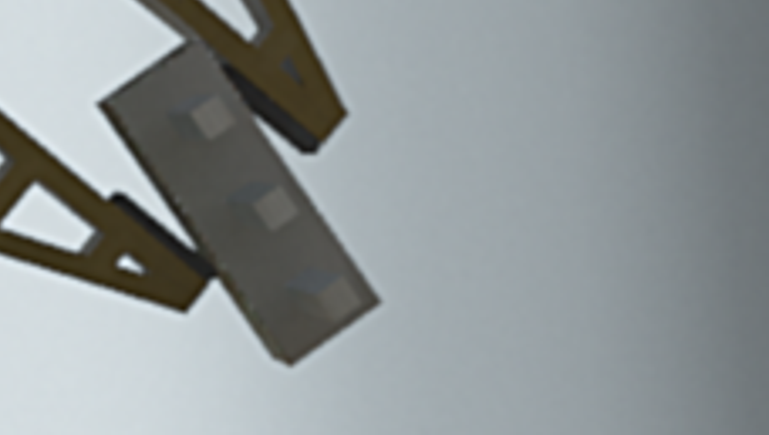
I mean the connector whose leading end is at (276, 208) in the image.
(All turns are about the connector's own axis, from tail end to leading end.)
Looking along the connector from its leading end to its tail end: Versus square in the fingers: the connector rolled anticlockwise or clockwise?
clockwise
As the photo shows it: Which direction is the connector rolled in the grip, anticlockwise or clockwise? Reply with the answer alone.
clockwise
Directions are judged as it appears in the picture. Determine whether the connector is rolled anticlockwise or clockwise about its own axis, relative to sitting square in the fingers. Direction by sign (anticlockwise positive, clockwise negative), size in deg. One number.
-16
